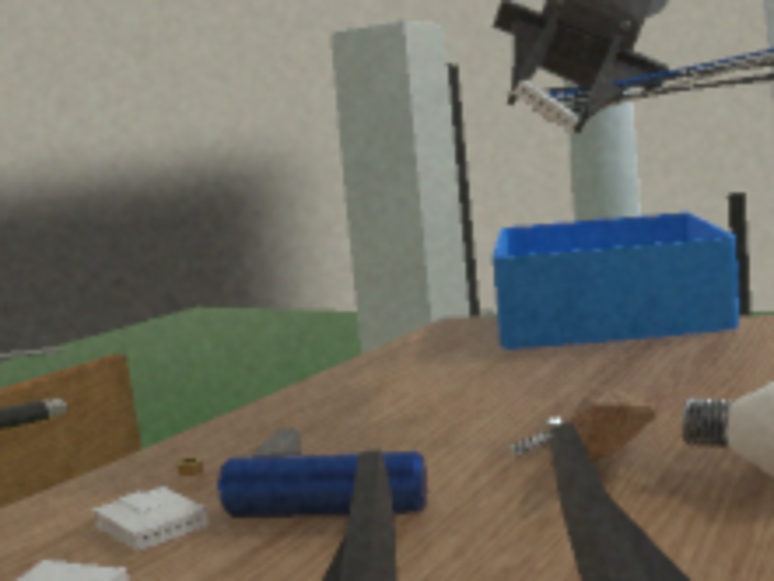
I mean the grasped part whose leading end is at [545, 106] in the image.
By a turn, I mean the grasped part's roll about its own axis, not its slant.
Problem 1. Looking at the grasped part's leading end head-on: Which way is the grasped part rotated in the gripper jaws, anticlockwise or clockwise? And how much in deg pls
clockwise, 13.0°
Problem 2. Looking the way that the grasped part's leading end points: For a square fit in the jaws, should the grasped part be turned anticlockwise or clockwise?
clockwise
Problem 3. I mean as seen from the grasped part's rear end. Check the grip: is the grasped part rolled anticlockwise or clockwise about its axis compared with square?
anticlockwise
